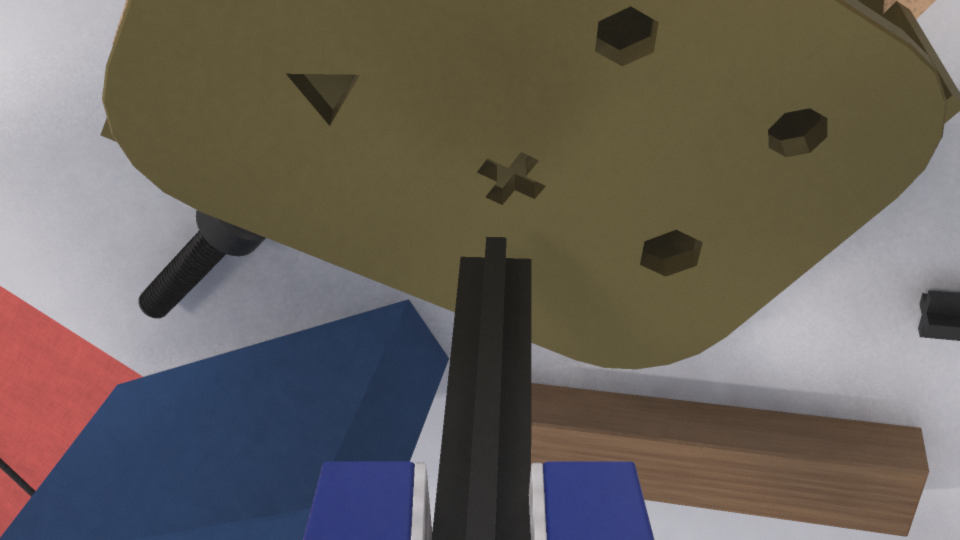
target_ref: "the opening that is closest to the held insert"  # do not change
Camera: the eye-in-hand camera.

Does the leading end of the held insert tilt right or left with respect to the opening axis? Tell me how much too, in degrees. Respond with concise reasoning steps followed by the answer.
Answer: Leading end at [495, 265]
30 mm back along its center line: [487, 433]
If it were straight, that would be at [495, 457]
The difference has a component of 7.8 px left
At about 9.07 px/mm, that's 7.8 / 9.07 = 0.9 mm
Its back end leans asin(0.9 / 30) = 2° that way, so its leading end points right
=> right, 2 degrees
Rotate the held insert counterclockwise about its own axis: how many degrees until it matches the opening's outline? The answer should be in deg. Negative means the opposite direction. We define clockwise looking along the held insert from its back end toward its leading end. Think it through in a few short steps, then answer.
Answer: Across its leading end, its midline runs from [460, 264] to [531, 266]
Matched to the opening, that would run from [465, 250] to [525, 280]
So it's rolled about 30° counterclockwise
=> -30
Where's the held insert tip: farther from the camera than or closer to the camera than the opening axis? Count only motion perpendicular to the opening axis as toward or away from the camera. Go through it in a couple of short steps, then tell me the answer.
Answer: Leading end at [495, 265], opening at [511, 179]
Gap along the axis ≈ 13.8 mm
Pushed straight in, it lands at [495, 197]
Its miss has a component of 18.4 px farther from the camera
Scale that way ≈ 5.29 px/mm
Offset = 18.4 / 5.29 = 3.5 mm
=> farther
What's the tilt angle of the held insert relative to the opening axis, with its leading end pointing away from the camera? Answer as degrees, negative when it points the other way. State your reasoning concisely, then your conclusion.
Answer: If it were straight, the held insert would be seen about 46° from end-on
It's seen about 37° from end-on
Its back end leans 46 - 37 = 9° closer to the camera, so its leading end points farther from the camera
=> 9
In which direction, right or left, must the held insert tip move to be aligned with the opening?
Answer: right
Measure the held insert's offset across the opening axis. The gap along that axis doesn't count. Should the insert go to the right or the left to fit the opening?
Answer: It should go to the right.
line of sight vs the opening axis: 40 degrees
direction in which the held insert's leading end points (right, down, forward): [0.05, -0.61, 0.79]
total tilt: 8 degrees
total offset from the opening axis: 4.2 mm
